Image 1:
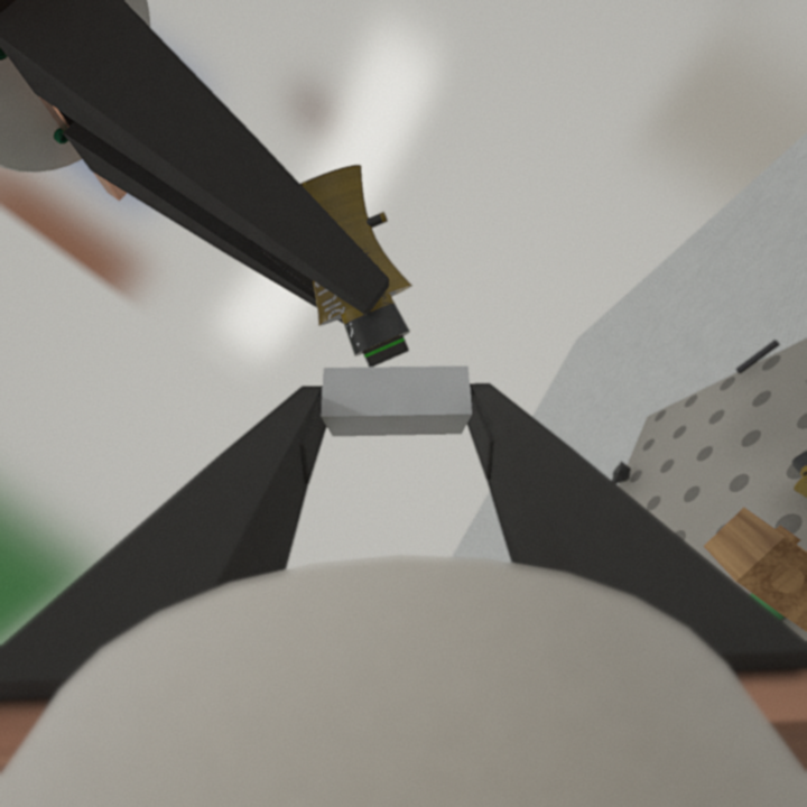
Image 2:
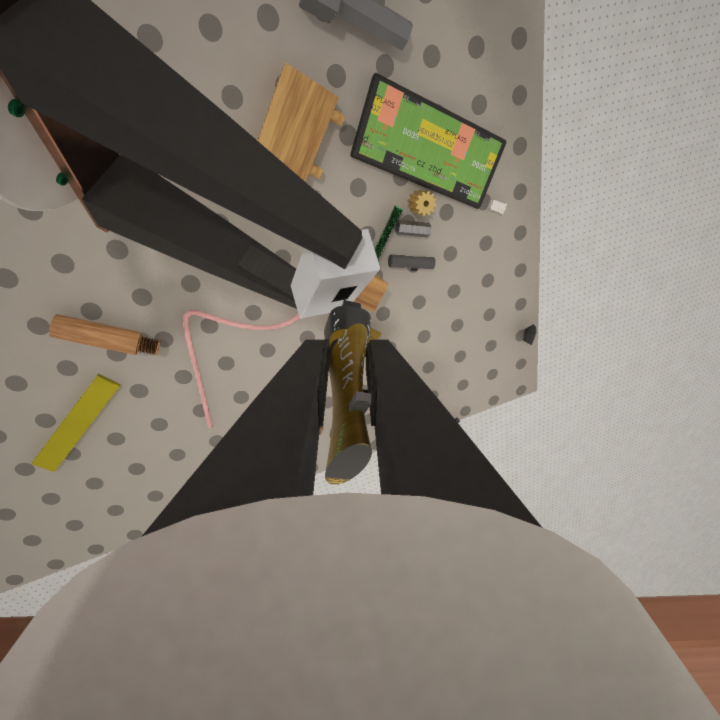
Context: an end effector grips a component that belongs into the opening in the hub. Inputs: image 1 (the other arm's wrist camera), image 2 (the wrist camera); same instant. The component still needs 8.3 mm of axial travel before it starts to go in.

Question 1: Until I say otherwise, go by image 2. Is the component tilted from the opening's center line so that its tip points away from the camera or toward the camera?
Away
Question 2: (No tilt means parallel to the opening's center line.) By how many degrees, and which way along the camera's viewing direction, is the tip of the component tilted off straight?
30° away from the camera
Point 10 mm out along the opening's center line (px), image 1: (391, 357)
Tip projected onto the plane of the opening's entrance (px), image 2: (341, 294)
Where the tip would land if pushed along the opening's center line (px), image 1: (389, 382)
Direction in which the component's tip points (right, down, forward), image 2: [-0.03, -0.81, 0.58]
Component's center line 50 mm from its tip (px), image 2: (347, 428)
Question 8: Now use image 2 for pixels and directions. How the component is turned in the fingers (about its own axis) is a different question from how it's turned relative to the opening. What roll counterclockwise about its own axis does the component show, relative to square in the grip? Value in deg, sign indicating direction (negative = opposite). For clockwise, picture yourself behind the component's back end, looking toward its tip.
-15
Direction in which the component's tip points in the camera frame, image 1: [0.40, 0.91, 0.08]
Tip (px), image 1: (389, 359)
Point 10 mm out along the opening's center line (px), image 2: (351, 317)
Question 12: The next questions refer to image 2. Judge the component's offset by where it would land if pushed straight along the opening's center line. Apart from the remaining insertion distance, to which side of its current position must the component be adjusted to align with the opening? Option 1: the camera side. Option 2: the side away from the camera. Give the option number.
2
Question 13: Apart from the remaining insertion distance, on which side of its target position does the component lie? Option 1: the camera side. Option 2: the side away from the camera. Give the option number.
1
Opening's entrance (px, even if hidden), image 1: (392, 383)
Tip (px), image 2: (347, 313)
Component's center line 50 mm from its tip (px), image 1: (329, 222)
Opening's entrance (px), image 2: (344, 294)
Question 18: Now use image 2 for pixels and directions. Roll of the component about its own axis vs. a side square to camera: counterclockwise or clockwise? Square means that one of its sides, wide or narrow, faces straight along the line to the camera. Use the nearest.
Clockwise
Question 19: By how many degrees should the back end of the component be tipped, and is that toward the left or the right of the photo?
12°, toward the right.
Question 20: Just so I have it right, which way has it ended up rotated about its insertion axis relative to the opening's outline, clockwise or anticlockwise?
Clockwise
